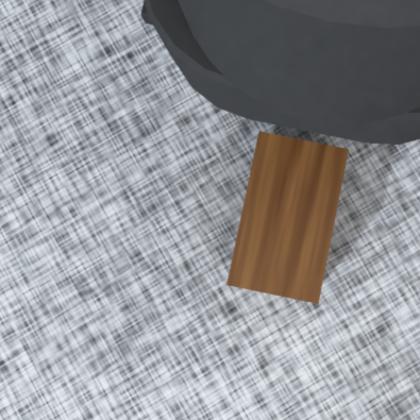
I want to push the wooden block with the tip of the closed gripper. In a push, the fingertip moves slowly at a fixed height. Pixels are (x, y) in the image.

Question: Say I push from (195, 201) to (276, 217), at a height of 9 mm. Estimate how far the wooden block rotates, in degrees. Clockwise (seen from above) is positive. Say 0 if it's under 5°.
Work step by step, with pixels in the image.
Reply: In the image, it goes mostly right.
The center of mass is at (287, 218).
The push's line passes through the center of mass.
Pushing right, through the center of mass, slides it with almost no turn.
Answer: 0
